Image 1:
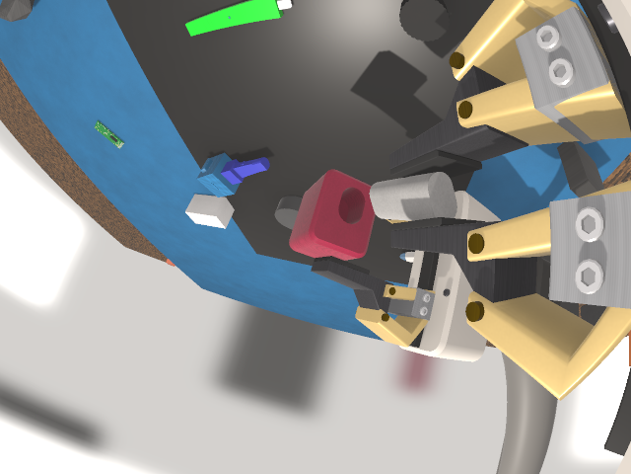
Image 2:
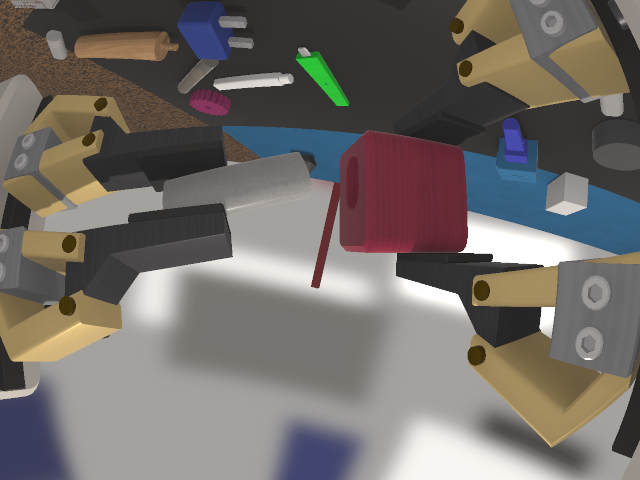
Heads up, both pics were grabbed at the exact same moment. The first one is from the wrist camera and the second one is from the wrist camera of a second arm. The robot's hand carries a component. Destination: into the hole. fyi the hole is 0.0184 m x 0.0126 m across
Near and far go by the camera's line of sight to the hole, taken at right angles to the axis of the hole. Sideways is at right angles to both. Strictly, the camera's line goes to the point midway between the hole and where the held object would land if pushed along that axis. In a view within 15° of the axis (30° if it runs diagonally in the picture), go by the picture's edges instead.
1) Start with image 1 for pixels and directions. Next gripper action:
Tilt the component's tail end 10 degrees toward the top of the picture and 10 degrees further from the camera, pivoting on its leading end. Turn it 40 degrees clockwise, as seen from its tail end. Shift the component 4.1 mm toward the top of the picture and 4.4 mm nearer to the camera. Then guide it straight in.
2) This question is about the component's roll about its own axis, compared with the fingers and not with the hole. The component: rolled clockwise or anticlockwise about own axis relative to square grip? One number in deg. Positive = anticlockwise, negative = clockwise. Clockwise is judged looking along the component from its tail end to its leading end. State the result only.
21
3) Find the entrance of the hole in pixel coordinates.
(352, 205)
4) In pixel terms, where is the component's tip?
(382, 200)
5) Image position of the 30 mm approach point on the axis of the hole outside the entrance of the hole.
(386, 186)
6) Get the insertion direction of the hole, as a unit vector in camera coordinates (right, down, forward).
[-0.33, 0.15, 0.93]
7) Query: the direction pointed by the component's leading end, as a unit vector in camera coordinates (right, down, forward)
[-0.26, -0.09, 0.96]
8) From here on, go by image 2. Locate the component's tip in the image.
(303, 174)
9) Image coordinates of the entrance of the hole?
(352, 182)
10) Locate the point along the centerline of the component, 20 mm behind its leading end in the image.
(236, 187)
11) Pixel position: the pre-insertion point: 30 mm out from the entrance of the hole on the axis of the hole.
(259, 177)
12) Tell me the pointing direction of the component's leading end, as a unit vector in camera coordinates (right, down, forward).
[0.95, -0.23, 0.22]
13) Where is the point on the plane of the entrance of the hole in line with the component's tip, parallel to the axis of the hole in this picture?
(358, 177)
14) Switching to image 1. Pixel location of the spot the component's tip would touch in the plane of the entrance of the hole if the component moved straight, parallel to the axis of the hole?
(363, 209)
